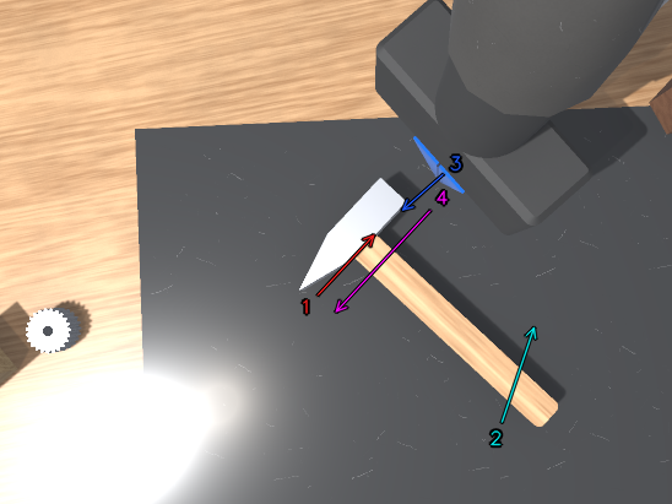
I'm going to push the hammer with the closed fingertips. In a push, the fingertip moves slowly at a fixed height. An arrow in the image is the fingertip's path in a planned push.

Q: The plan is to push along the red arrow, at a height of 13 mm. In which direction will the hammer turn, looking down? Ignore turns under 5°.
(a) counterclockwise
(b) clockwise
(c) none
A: c
